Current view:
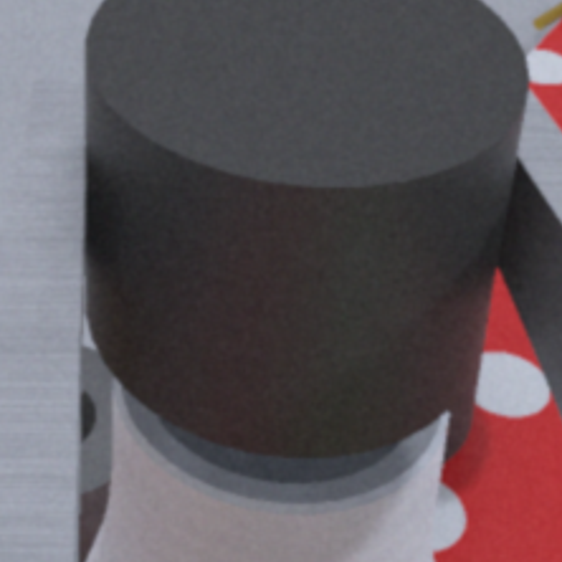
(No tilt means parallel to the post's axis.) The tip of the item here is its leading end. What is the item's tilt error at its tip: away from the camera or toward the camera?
The tip is off by 2.4° away from the camera.
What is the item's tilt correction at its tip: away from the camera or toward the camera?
The tip needs 2.4° toward the camera.
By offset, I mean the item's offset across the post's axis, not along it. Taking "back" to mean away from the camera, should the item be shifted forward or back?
forward
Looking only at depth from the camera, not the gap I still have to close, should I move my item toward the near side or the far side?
Toward the near side.
